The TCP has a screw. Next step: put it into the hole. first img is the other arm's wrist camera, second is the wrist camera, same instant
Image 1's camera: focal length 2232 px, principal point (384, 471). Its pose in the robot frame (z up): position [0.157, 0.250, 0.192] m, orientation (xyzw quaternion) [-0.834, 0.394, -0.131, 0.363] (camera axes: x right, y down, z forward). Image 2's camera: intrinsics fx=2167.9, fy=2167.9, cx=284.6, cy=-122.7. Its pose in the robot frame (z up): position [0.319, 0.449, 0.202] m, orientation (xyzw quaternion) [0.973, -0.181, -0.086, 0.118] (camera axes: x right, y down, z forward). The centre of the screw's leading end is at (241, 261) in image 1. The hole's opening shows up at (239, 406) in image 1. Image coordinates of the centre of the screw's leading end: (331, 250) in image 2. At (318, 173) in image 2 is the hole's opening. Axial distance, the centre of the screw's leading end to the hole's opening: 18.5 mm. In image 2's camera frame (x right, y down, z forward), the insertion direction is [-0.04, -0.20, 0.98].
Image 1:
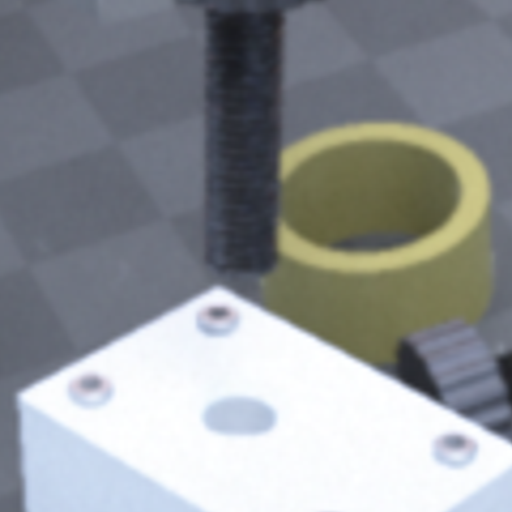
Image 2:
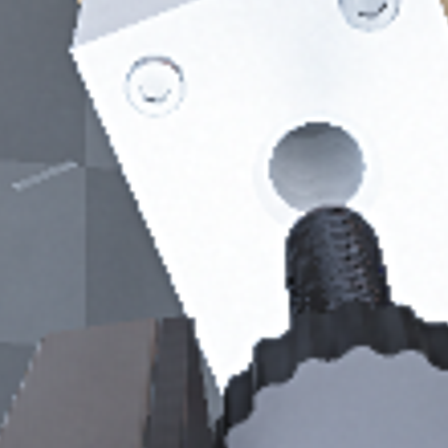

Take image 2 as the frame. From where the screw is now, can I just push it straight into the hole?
Yes. It's lined up and straight, so push it straight in.
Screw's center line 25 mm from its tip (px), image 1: (244, 43)
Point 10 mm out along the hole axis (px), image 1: (240, 330)
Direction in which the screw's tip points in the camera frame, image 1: [-0.05, 0.79, 0.61]
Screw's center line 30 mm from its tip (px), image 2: (359, 420)
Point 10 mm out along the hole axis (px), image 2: (324, 213)
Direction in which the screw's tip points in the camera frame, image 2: [-0.04, -0.20, 0.98]
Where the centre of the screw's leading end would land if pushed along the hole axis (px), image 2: (319, 172)
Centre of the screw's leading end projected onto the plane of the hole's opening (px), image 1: (240, 405)
